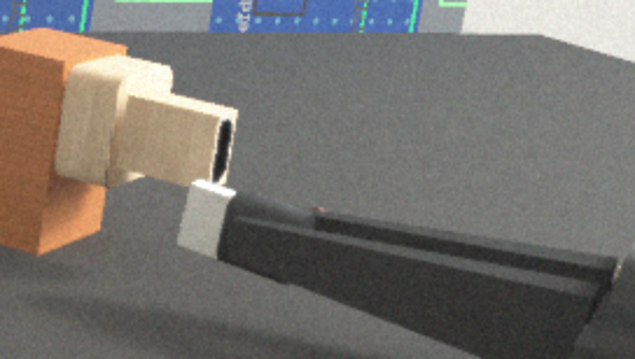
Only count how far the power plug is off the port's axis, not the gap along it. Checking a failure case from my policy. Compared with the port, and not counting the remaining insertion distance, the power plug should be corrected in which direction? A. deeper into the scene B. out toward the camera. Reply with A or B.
A
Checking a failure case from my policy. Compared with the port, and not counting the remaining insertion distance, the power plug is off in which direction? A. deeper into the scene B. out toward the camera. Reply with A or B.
B
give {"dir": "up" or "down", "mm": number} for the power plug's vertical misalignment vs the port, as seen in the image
{"dir": "down", "mm": 23.6}
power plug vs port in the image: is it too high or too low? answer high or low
low
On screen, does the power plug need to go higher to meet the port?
Yes
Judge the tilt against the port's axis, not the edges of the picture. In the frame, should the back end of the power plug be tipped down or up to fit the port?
up
